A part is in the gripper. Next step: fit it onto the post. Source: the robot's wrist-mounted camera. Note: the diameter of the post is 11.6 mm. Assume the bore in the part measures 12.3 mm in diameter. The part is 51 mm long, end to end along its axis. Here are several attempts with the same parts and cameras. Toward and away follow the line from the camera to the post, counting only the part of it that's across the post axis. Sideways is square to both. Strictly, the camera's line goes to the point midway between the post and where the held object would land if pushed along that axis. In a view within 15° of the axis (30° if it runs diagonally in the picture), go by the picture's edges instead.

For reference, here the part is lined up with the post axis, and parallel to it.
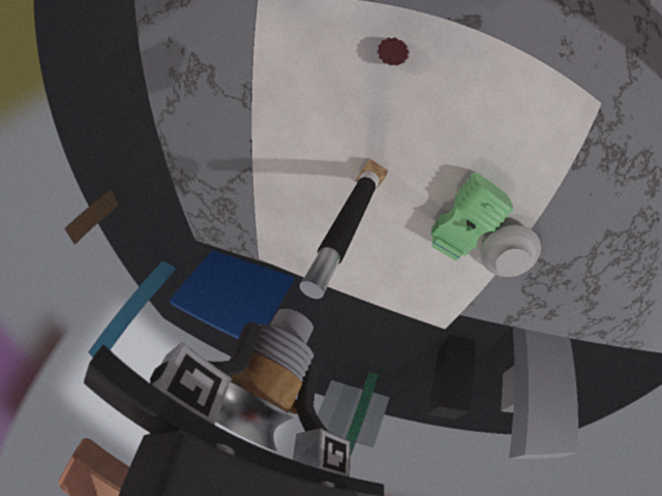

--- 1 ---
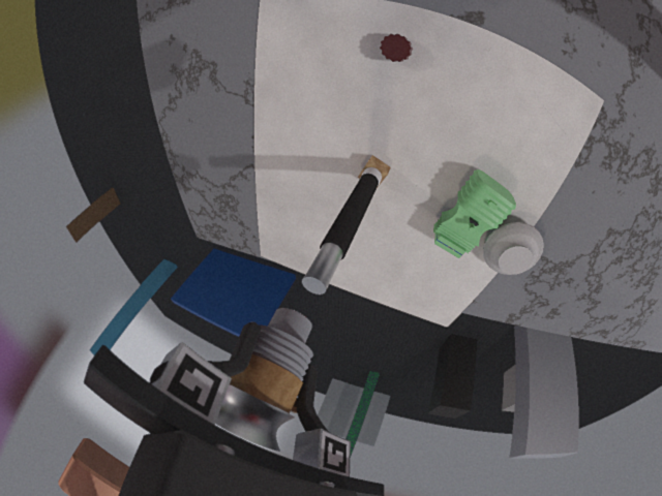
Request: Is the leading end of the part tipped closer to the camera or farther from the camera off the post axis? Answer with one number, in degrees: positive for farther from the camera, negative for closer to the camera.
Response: -1
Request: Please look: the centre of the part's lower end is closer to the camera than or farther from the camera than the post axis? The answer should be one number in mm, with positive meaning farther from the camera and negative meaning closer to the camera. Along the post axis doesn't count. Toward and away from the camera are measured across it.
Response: 1.5
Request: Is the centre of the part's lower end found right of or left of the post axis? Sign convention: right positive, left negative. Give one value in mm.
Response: -0.7
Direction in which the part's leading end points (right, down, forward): [0.32, -0.68, 0.66]

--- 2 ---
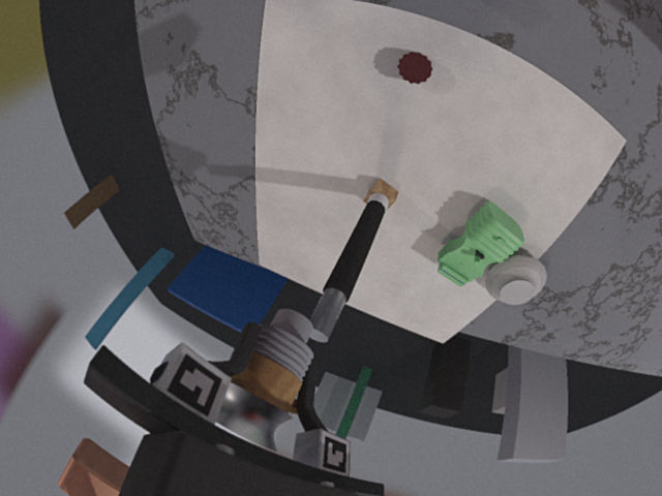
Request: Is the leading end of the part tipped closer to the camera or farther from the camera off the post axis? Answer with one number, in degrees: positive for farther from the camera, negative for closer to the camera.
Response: 2
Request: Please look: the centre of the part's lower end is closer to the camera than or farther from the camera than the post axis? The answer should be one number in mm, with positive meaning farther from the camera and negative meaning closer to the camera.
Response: -7.7
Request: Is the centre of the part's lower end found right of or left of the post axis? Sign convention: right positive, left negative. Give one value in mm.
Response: -10.8
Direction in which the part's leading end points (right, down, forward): [0.35, -0.64, 0.68]

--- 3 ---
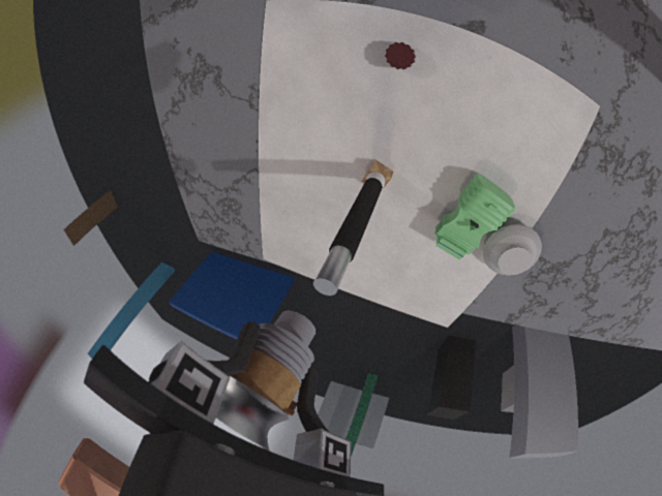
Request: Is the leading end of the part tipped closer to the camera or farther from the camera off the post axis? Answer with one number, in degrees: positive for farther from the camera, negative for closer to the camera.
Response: 3
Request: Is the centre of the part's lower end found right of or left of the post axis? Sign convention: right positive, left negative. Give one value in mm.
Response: -3.3
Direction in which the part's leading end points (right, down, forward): [0.40, -0.57, 0.72]

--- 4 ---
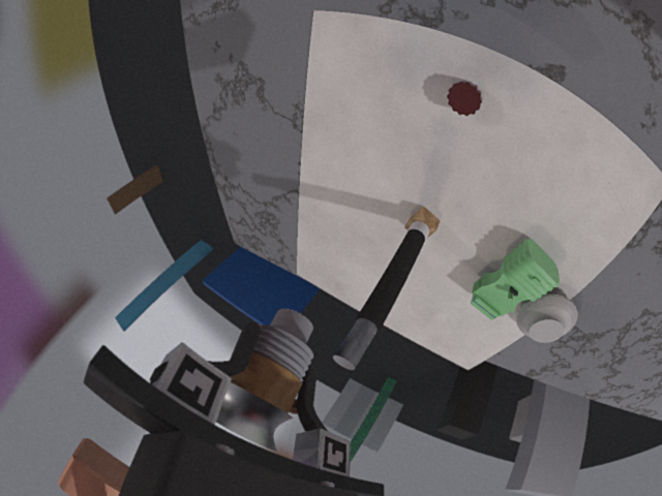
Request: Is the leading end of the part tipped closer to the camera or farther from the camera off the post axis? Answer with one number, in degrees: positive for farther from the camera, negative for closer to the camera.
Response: 4
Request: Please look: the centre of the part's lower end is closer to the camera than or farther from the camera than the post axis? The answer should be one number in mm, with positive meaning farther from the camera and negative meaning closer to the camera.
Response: -15.1
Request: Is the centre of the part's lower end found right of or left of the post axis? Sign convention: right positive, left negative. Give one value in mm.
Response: -28.3
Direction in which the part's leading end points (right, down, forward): [0.35, -0.64, 0.68]

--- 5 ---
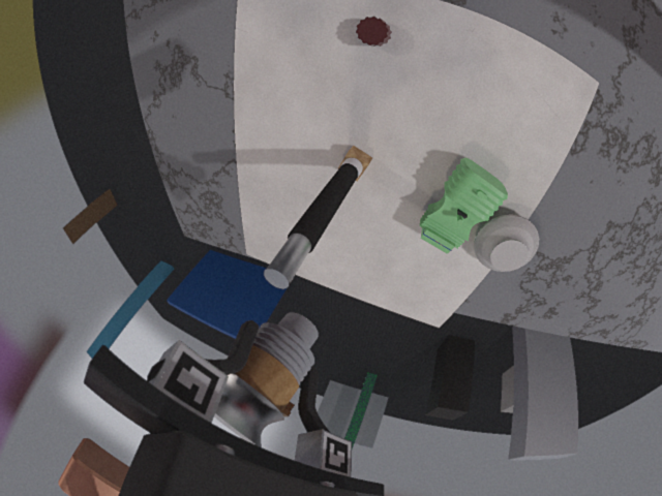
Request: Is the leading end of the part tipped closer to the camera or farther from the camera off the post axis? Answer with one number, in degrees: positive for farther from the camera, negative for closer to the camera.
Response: 4
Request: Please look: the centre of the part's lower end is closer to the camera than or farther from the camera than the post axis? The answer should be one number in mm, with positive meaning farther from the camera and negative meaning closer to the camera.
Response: 8.6
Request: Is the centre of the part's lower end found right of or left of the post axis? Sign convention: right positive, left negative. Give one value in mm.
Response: 19.1
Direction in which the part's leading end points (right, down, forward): [0.46, -0.50, 0.73]

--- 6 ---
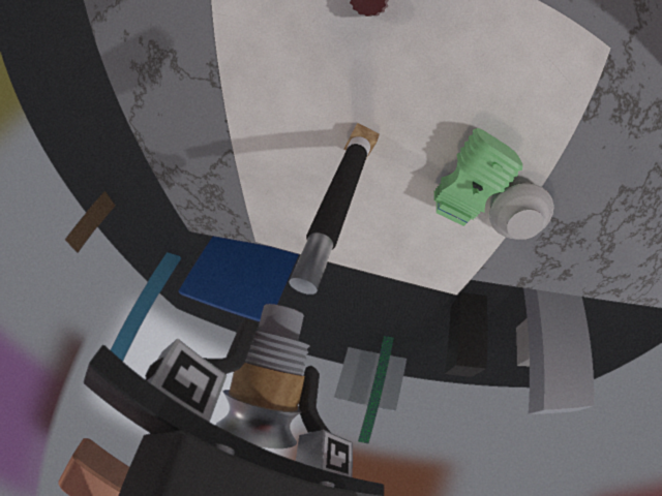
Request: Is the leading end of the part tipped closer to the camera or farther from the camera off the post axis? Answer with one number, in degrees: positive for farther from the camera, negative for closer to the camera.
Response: -8
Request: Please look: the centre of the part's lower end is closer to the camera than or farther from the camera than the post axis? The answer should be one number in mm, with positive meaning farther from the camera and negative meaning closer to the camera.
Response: 7.0
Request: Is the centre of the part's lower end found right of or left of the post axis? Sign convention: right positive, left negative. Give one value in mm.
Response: -3.5
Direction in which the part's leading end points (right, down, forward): [0.18, -0.87, 0.45]

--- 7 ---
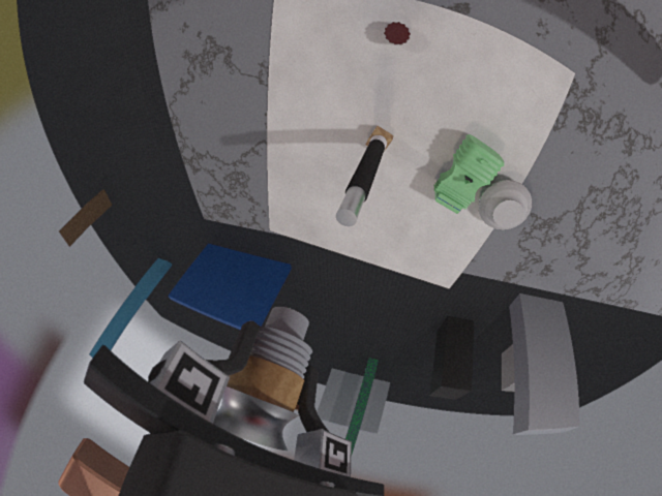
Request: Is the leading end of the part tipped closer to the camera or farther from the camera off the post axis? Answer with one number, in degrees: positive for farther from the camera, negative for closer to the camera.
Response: -1
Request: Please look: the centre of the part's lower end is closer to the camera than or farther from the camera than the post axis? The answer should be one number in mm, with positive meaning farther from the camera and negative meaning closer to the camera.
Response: 9.7
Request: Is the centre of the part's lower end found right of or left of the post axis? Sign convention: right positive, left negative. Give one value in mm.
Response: -4.8
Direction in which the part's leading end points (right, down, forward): [0.25, -0.72, 0.65]
